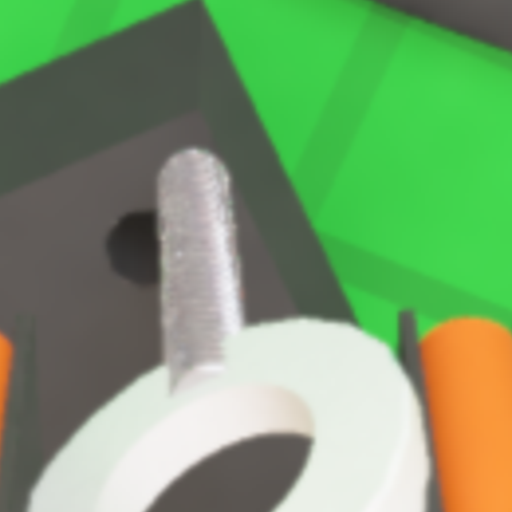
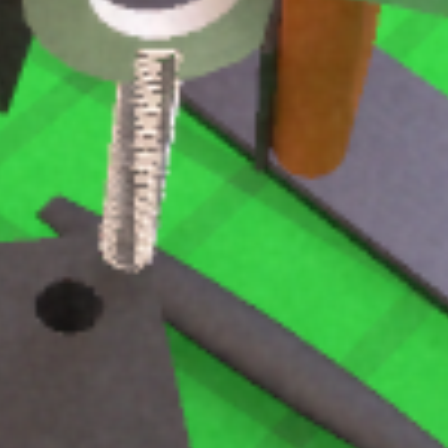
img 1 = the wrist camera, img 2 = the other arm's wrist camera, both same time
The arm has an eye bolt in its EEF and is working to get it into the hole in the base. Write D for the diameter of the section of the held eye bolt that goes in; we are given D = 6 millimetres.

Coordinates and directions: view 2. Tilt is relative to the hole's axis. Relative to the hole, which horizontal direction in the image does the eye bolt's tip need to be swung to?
Right
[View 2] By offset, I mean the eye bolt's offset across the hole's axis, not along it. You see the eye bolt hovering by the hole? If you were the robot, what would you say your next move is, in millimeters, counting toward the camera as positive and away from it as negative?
+6 mm
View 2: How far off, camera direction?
6 mm too far from the camera.
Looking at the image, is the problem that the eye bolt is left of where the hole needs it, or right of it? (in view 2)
It's right of it.
